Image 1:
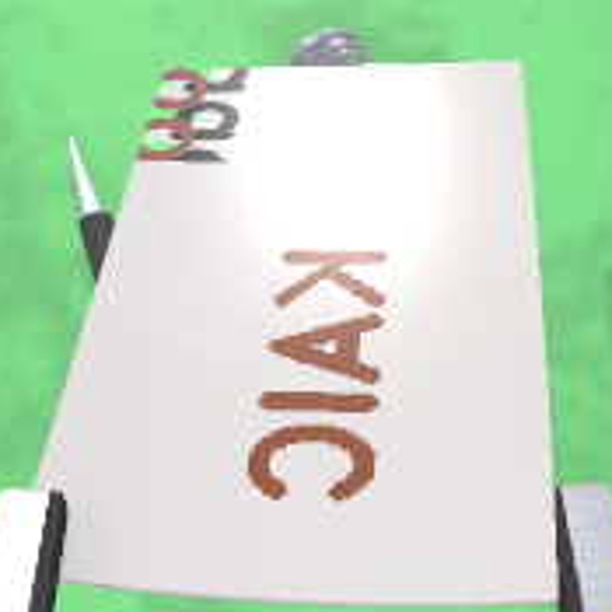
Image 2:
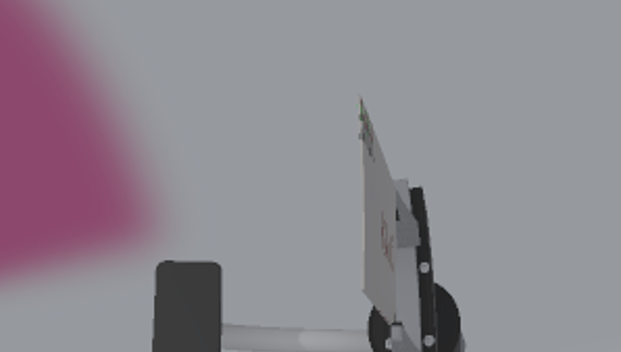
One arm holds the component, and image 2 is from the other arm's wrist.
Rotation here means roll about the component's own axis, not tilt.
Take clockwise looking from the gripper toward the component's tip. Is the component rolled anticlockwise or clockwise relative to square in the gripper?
Anticlockwise
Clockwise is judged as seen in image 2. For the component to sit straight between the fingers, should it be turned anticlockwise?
Yes
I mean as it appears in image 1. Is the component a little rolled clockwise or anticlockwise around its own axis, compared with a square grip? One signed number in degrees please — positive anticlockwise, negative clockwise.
5
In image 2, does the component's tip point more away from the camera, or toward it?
Toward
